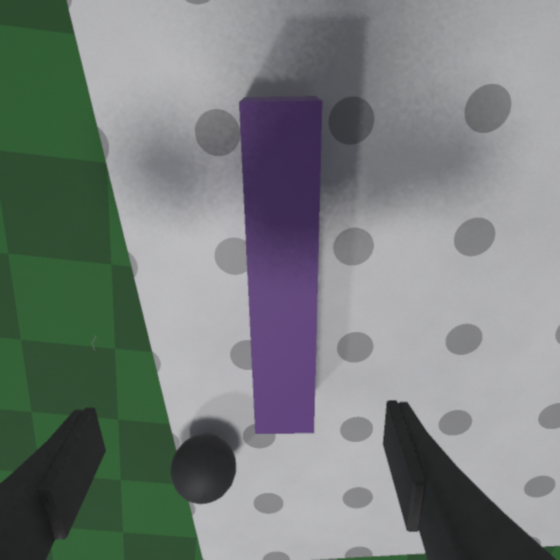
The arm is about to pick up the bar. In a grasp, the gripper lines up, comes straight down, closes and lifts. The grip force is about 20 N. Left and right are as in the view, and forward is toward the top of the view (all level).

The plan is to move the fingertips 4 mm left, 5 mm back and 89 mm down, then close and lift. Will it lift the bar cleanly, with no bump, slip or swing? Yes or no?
Yes

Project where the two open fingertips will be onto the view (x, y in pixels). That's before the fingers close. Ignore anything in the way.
[172, 279] and [325, 275]

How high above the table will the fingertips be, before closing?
11 mm
